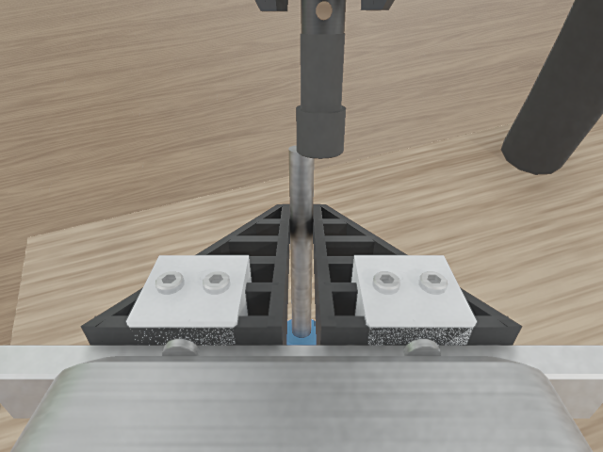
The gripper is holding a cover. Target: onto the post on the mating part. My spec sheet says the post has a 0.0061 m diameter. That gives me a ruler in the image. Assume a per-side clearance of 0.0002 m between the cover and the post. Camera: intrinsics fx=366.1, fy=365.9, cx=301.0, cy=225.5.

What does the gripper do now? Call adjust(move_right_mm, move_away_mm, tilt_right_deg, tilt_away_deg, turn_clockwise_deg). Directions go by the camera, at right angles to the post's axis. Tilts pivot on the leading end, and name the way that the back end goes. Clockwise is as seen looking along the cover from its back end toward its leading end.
adjust(-4.3, 5.1, 0, 1, 0)

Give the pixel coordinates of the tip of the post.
[301, 148]

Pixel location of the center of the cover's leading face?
[319, 151]

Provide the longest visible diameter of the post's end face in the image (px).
26 px

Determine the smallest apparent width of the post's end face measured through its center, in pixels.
8 px

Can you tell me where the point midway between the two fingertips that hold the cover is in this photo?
[321, 11]

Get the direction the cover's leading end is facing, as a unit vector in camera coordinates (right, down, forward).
[0.00, 0.87, 0.50]

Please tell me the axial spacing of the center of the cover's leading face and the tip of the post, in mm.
1.0 mm

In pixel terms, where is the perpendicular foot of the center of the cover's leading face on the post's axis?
[301, 144]

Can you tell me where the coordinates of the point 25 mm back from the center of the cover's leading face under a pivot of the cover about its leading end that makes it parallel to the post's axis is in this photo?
[323, 23]

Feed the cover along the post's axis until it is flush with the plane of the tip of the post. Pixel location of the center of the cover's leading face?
[319, 155]
